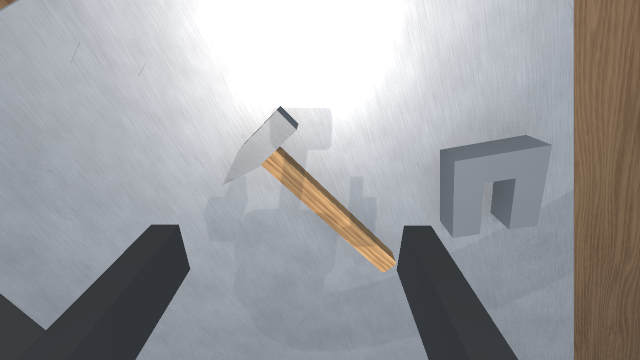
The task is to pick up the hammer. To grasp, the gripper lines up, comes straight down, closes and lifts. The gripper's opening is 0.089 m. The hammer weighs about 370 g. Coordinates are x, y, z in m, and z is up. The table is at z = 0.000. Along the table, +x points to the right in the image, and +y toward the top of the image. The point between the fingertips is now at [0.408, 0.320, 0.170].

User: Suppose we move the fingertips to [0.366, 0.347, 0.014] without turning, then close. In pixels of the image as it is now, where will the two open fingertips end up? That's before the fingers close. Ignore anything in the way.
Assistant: [211, 111] and [309, 111]

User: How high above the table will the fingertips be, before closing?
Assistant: 0.014 m

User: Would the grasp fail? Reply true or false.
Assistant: true

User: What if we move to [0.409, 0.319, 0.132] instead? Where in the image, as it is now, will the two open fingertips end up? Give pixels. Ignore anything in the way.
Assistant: [219, 201] and [381, 202]

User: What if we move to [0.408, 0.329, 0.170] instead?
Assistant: [181, 227] and [401, 228]
